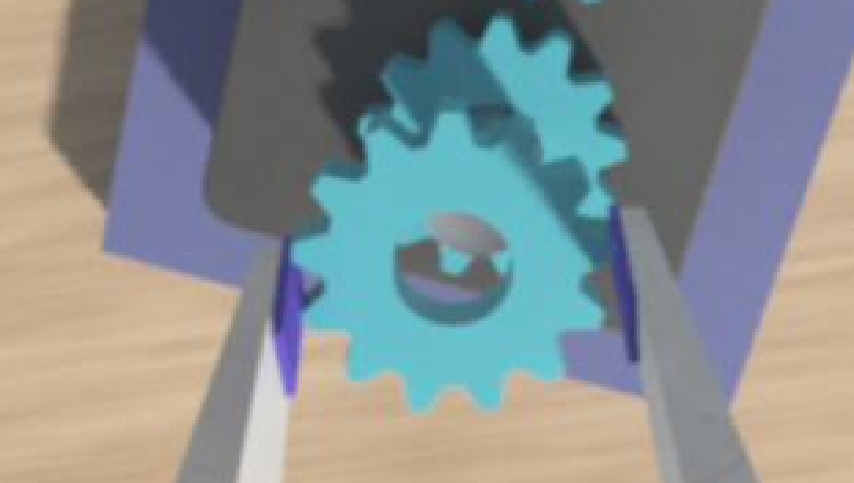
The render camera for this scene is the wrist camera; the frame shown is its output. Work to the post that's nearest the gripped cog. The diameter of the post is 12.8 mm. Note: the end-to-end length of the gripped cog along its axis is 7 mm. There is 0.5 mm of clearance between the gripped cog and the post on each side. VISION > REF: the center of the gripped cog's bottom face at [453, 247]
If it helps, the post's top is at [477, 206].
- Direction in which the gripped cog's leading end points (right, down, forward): [-0.01, -0.34, 0.94]

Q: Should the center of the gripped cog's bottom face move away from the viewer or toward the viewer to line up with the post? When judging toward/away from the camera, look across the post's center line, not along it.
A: Toward

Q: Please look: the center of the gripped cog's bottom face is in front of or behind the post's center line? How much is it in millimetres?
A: Behind, 3.9 mm
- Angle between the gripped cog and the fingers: 15°
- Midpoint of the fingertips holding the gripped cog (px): [454, 251]
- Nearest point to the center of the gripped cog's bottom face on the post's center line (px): [474, 219]

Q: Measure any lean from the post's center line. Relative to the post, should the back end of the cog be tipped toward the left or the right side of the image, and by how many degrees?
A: Toward the left side, 5 degrees

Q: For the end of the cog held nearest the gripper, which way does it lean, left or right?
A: right
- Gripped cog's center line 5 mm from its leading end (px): [452, 262]
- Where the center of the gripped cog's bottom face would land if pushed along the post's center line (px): [457, 233]
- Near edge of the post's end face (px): [491, 156]
